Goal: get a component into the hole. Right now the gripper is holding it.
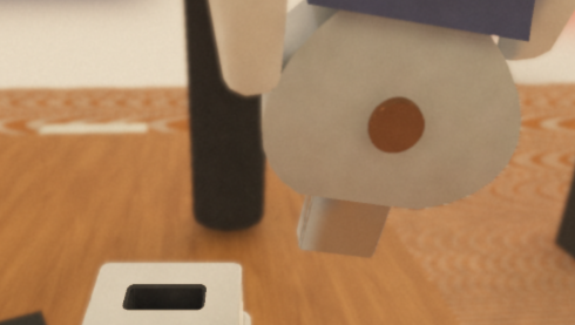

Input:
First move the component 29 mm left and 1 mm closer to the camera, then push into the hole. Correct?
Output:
Not yet. Swing the component's tail end 9 degrees left, pivoting on its leading end. Then make that move, and slide it straight in.

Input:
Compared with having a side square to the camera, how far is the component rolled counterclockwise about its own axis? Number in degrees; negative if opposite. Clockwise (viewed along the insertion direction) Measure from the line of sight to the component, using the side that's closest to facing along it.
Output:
+16

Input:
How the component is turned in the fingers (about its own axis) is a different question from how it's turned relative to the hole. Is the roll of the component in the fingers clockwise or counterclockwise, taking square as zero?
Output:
clockwise

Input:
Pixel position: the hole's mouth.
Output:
(165, 296)

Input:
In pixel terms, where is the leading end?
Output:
(334, 244)

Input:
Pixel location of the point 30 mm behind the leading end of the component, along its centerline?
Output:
(388, 67)

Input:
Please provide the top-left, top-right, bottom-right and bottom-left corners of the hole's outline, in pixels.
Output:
(130, 285), (203, 285), (201, 308), (124, 308)

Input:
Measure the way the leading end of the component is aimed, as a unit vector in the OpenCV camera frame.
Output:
[-0.16, 0.78, 0.61]

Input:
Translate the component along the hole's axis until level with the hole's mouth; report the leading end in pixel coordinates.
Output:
(329, 286)

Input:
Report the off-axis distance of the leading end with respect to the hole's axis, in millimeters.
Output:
29 mm
